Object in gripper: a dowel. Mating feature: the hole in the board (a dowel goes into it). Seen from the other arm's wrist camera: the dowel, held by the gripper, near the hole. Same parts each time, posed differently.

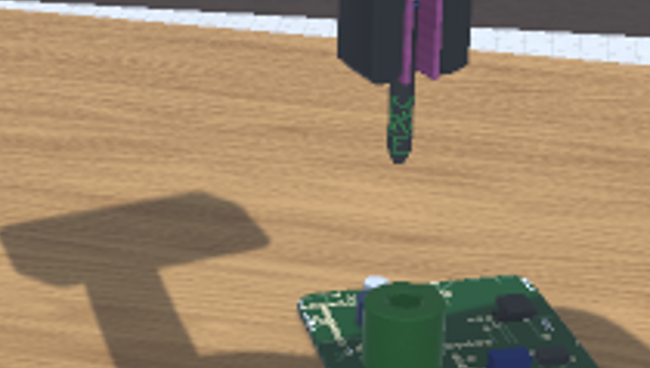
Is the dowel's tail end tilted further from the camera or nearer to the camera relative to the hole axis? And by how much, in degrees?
0°
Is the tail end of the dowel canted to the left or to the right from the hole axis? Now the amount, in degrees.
0°
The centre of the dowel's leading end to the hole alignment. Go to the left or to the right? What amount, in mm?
Right, 2.3 mm
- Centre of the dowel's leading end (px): (398, 162)
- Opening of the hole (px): (404, 299)
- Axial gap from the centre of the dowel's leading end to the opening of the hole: 26.7 mm

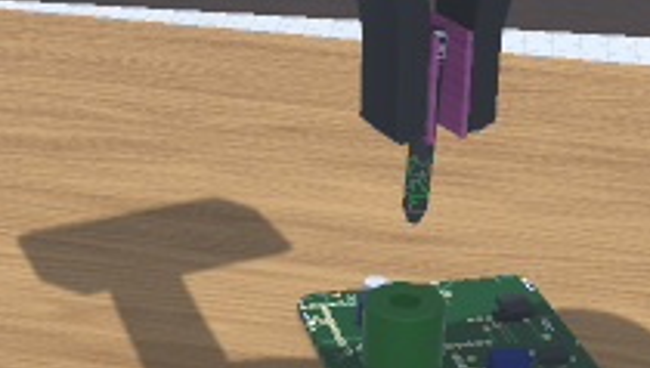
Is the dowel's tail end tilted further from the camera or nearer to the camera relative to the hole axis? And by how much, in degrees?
Further, 5°
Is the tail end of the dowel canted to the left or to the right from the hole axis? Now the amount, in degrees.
Right, 3°
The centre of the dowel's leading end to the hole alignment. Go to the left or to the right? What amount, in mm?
Left, 0.9 mm
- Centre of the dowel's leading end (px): (413, 221)
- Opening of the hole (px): (404, 299)
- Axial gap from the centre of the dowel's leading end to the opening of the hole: 17.0 mm

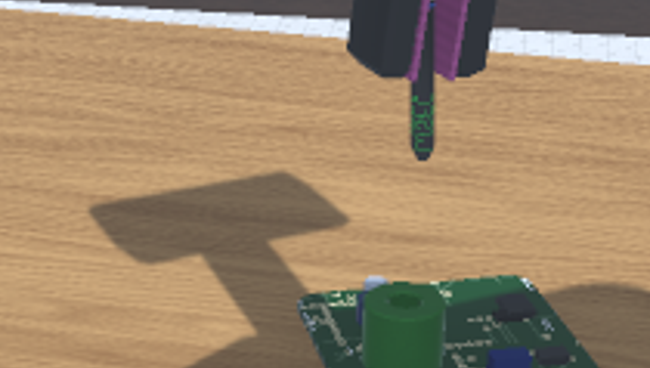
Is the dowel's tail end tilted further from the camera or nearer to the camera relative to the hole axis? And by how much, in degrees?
Nearer, 2°
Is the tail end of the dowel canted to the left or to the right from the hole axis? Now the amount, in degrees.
Left, 3°
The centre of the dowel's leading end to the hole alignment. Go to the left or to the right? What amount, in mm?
Left, 2.1 mm
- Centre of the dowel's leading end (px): (422, 158)
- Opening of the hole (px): (404, 299)
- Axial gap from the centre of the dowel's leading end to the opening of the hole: 25.4 mm

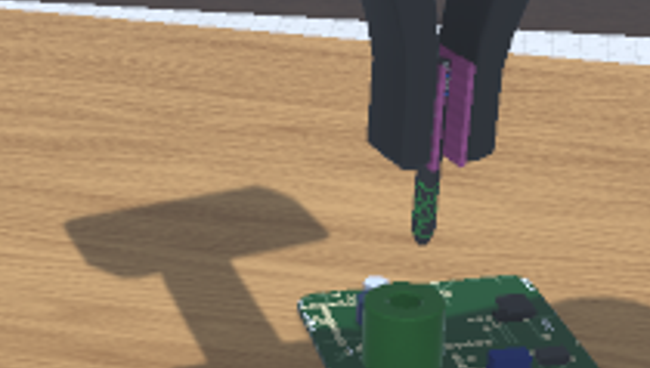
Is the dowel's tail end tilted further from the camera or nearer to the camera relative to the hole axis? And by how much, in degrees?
Further, 1°
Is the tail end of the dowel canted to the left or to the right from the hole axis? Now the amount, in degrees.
Right, 2°
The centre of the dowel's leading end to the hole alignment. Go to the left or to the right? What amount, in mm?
Left, 2.7 mm
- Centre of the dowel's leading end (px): (421, 243)
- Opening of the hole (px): (404, 299)
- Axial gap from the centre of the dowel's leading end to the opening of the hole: 9.9 mm

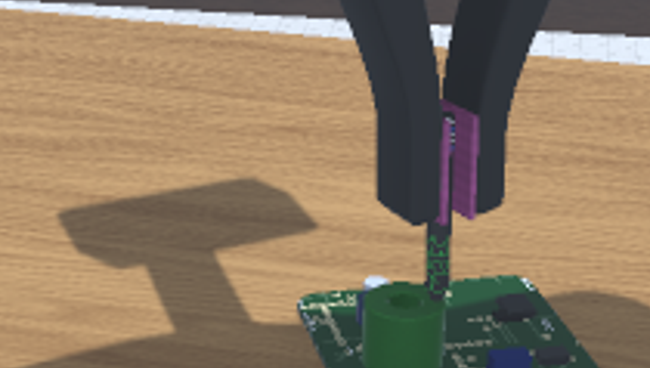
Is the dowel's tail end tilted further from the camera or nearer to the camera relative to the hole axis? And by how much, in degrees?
Further, 4°
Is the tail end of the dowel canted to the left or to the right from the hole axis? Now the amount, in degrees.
Left, 1°
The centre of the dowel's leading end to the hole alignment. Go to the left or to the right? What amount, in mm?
Left, 6.0 mm
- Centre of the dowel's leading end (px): (436, 299)
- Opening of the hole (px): (404, 299)
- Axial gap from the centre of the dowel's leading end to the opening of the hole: 0.6 mm

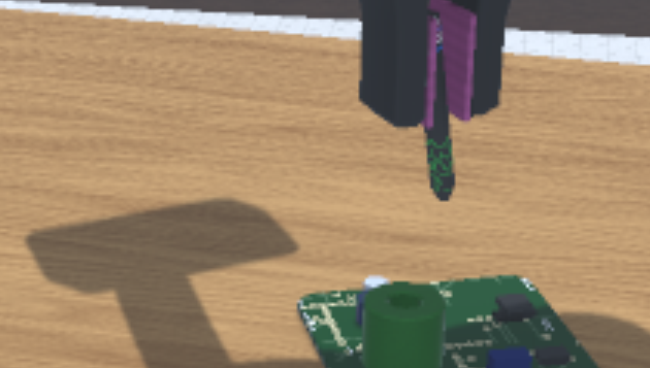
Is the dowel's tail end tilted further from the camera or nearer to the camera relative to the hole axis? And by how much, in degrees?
Nearer, 5°
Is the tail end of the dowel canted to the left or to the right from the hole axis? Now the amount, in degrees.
Left, 8°
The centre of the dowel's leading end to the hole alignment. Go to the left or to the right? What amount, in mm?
Left, 6.3 mm
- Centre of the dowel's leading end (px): (444, 198)
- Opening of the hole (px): (404, 299)
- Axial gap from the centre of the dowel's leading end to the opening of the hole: 20.3 mm

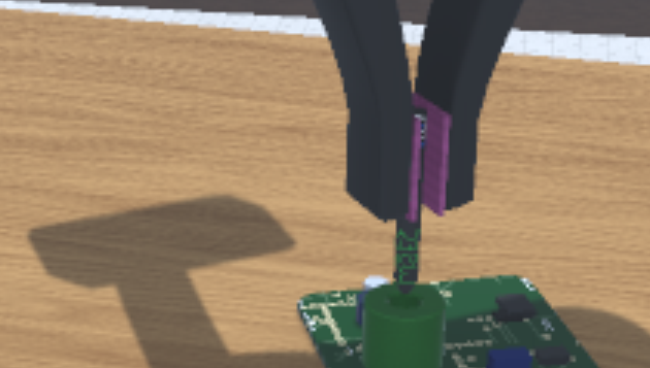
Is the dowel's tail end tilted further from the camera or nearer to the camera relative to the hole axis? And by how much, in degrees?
0°
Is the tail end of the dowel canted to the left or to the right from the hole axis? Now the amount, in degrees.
0°
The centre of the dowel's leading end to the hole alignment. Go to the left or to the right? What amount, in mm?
0.0 mm
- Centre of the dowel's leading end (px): (405, 290)
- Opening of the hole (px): (404, 299)
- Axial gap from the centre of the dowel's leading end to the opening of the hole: 1.9 mm

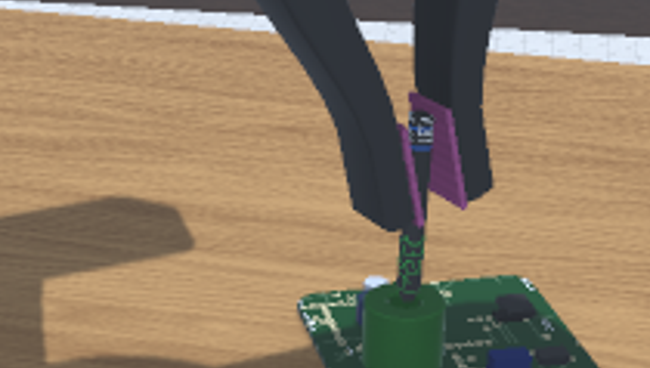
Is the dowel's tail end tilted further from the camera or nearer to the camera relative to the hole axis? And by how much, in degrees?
Further, 5°
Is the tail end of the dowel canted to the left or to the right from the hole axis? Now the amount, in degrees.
Right, 1°
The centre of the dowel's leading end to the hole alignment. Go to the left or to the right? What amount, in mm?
Left, 0.5 mm
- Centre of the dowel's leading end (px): (407, 299)
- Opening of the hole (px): (404, 299)
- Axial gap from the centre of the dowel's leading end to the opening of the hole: 1.1 mm
